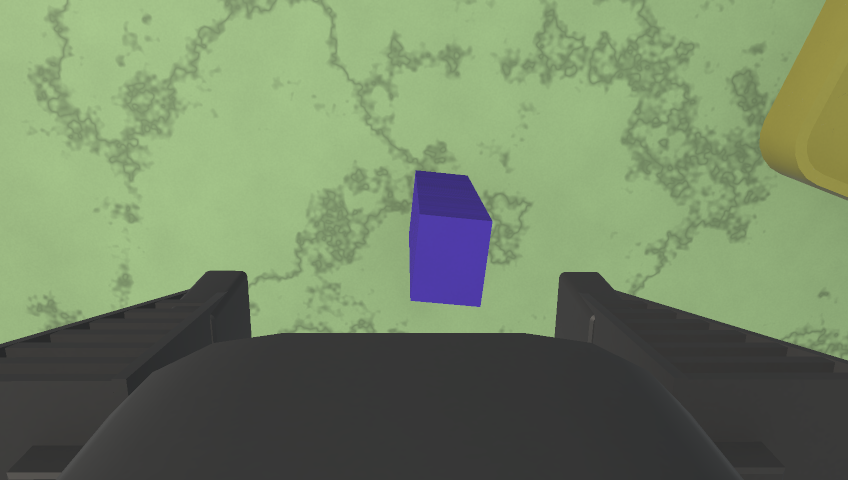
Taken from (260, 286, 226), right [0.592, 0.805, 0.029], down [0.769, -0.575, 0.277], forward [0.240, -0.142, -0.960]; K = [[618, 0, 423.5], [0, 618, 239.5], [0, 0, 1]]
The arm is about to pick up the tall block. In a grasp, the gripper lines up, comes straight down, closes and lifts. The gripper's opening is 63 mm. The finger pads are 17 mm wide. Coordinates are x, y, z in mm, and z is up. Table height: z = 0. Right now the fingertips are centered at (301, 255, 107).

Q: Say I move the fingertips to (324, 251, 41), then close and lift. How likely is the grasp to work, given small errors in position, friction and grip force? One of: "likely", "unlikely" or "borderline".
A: borderline
